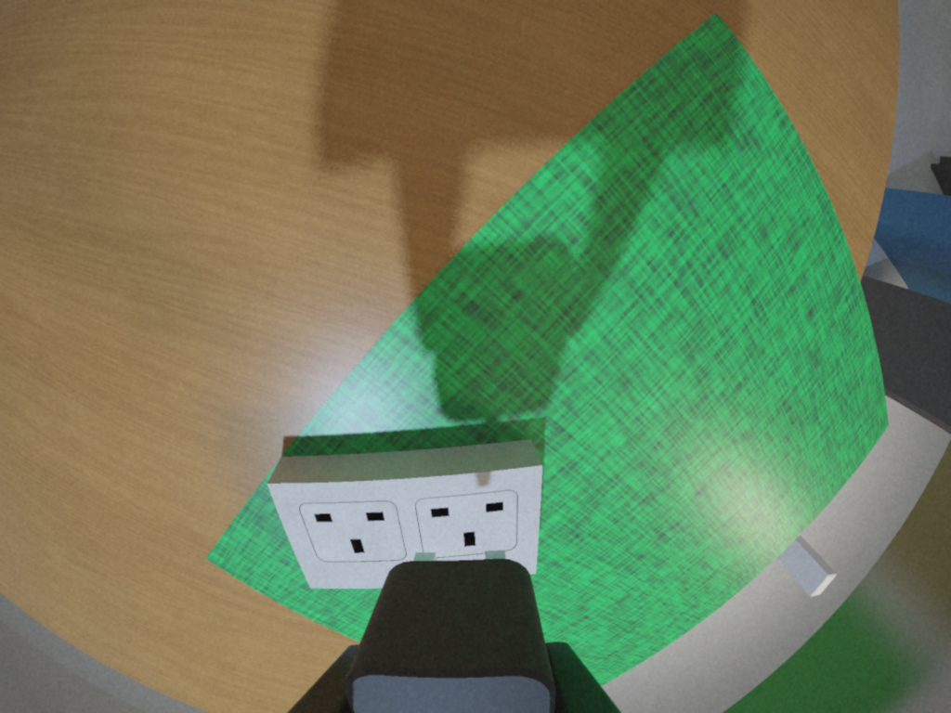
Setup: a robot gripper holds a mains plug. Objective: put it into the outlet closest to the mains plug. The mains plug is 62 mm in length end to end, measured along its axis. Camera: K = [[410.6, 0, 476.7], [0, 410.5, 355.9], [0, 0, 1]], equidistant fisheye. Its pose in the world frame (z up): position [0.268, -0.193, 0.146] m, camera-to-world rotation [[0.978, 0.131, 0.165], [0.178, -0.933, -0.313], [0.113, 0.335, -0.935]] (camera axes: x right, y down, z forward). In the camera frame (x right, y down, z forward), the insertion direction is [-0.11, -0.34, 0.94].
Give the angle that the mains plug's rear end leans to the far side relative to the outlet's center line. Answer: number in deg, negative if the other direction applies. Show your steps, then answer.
If it were straight, the mains plug would be seen about 51° from end-on
It's seen about 33° from end-on
Its rear end leans 51 - 33 = 18° to the near side, so its tip points to the far side
=> -18

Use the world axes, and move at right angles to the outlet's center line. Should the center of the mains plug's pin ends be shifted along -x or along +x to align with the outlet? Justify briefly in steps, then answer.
Move right ≈ 4.8 mm, along [0.97, 0.25, 0.00]
Move to the far side ≈ 10.7 mm, along [0.25, -0.97, 0.00]
x: 4.8 × 0.97 + 10.7 × 0.25 = 7.3 mm
=> +x

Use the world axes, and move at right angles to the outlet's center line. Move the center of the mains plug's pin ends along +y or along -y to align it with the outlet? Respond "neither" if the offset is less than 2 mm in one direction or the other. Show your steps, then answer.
Move right ≈ 4.8 mm, along [0.97, 0.25, 0.00]
Move to the far side ≈ 10.7 mm, along [0.25, -0.97, 0.00]
y: 4.8 × 0.25 + 10.7 × -0.97 = -9.2 mm
=> -y

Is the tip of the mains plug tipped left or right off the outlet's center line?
Right

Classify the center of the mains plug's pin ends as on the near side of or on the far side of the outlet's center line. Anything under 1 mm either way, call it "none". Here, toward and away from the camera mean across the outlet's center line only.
Near side

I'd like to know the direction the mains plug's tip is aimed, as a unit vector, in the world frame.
[0.17, -0.29, -0.94]

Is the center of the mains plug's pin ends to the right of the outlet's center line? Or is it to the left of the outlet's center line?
Left

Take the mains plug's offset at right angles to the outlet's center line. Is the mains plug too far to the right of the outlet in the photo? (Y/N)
N

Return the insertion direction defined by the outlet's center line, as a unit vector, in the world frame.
[0.00, 0.00, -1.00]

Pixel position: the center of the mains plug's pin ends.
(462, 580)

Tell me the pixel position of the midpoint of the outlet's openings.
(468, 526)

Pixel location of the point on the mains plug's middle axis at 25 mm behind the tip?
(459, 626)

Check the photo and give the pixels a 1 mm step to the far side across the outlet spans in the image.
1.7

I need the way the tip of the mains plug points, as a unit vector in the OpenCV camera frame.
[0.01, -0.03, 1.00]

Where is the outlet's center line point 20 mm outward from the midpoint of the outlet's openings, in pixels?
(473, 561)

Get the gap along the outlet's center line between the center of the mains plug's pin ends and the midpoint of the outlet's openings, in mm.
37.3

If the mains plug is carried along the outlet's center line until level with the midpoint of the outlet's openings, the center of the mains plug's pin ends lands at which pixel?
(454, 509)
